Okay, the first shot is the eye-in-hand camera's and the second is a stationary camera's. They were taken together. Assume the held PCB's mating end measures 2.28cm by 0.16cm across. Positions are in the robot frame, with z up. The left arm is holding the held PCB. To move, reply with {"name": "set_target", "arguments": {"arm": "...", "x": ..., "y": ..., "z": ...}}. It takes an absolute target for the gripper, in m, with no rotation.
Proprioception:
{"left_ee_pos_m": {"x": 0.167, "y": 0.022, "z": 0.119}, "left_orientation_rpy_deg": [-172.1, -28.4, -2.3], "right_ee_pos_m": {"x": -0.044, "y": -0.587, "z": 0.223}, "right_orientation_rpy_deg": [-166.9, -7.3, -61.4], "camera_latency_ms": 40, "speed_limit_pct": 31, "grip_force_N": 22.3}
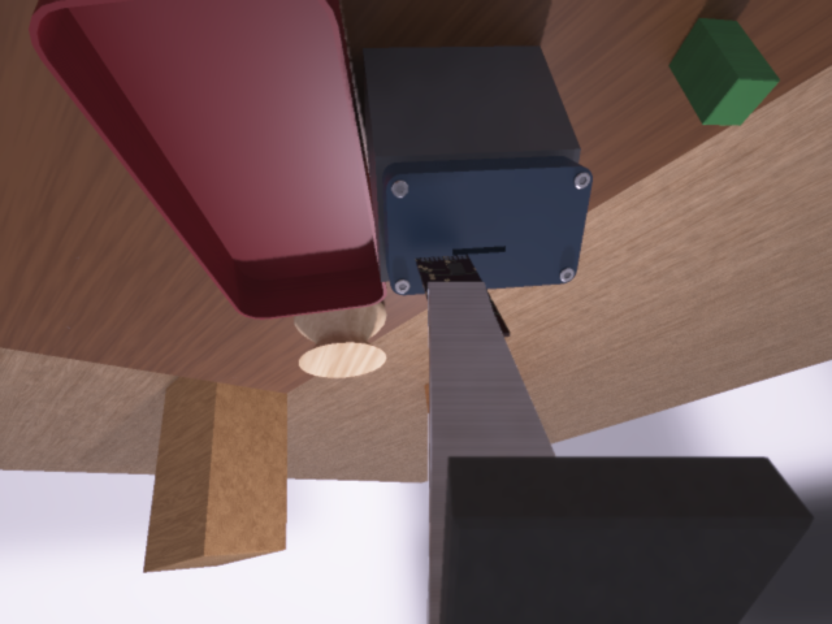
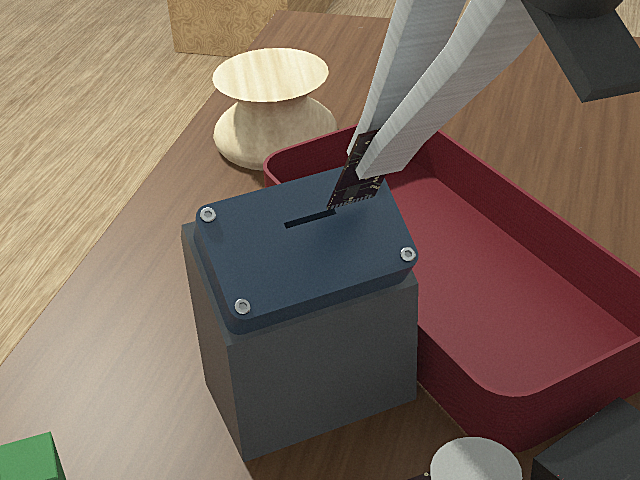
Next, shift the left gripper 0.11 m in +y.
{"name": "set_target", "arguments": {"arm": "left", "x": 0.167, "y": 0.132, "z": 0.119}}
